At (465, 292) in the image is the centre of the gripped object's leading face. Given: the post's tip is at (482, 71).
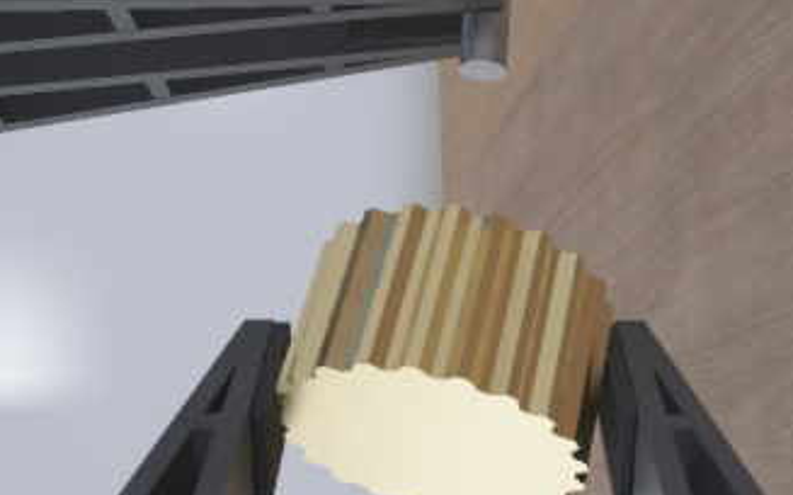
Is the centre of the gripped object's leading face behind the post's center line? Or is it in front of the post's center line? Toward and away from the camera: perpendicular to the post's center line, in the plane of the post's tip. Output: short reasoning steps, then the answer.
Leading end at (465, 292), post at (482, 71)
Gap along the axis ≈ 31.1 mm
Pushed straight on, it lands at (483, 59)
Its miss has a component of 12.1 px toward the viewer
Scale that way ≈ 3.38 px/mm
Offset = 12.1 / 3.38 = 3.6 mm
=> In front
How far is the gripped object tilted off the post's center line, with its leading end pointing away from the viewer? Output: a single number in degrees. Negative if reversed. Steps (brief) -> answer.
If it were straight, the gripped object would be seen about 74° from end-on
It's seen about 60° from end-on
Its back end leans 74 - 60 = 14° toward the viewer, so its leading end points away from the viewer
=> 14
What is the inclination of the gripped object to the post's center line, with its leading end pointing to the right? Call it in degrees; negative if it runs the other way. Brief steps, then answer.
Leading end at (465, 292)
20 mm back along its center line: (427, 445)
If it were straight, that would be at (453, 462)
The difference has a component of 26.3 px to the left
At about 8.94 px/mm, that's 26.3 / 8.94 = 2.9 mm
Its back end leans asin(2.9 / 20) = 8° that way, so its leading end points to the right
=> 8
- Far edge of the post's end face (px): (481, 81)
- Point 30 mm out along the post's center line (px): (466, 291)
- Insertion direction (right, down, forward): [0.06, -0.91, 0.40]
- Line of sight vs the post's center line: 64 degrees
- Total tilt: 17 degrees
